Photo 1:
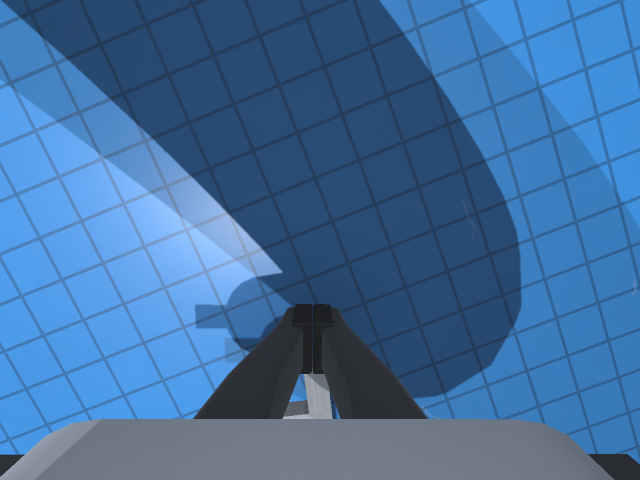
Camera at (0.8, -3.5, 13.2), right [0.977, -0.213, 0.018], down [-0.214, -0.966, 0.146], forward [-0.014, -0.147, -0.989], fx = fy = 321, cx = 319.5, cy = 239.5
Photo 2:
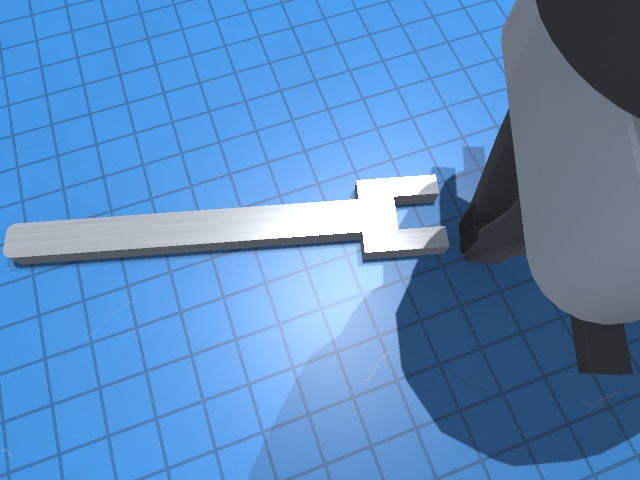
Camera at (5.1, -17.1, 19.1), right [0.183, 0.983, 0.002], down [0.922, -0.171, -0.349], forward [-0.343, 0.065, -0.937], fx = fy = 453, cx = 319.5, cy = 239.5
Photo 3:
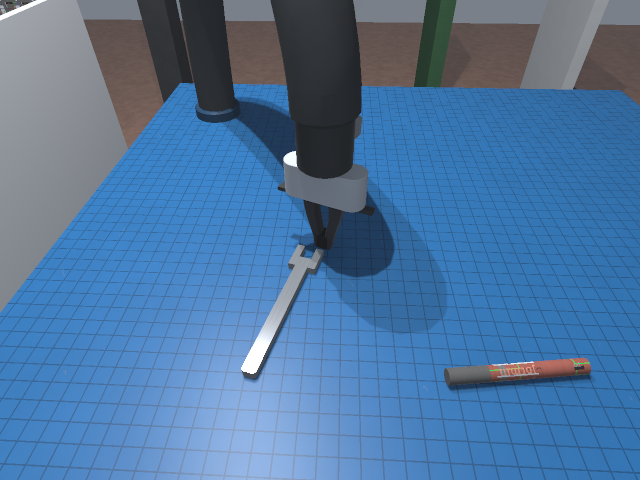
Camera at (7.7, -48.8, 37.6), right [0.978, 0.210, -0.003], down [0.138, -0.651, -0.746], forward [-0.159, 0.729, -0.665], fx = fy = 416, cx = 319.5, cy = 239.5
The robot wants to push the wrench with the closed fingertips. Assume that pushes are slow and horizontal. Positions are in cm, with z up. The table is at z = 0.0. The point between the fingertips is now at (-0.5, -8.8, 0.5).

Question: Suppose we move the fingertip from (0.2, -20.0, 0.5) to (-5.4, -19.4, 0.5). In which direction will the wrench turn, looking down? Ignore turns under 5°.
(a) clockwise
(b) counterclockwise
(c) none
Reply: a
